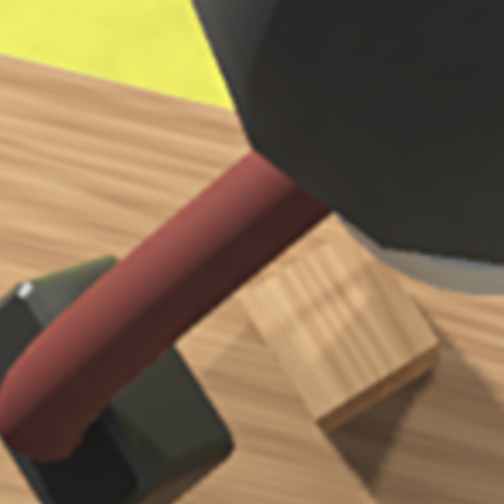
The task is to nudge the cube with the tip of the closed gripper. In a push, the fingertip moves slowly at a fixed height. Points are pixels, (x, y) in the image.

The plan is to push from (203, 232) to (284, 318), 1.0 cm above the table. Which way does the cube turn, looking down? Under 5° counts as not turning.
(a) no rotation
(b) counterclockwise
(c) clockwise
b
